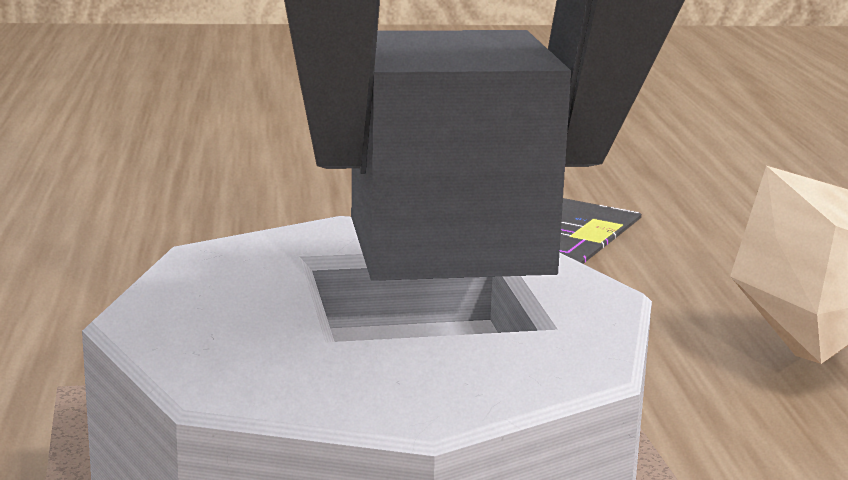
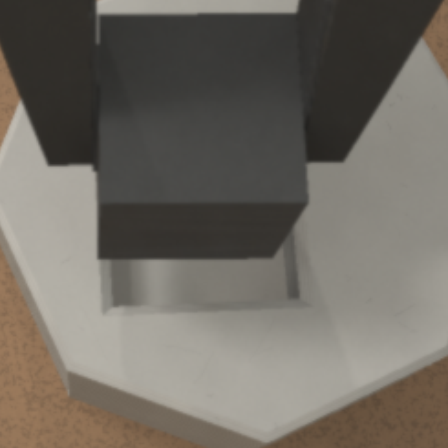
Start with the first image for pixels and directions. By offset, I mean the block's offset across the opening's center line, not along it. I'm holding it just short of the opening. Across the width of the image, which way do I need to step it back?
To the left.
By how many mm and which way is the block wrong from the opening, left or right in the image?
4.1 mm right
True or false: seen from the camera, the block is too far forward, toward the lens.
True
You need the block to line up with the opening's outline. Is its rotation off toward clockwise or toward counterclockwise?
It's off toward clockwise.
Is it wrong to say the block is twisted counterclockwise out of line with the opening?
Yes
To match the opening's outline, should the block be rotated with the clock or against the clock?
against
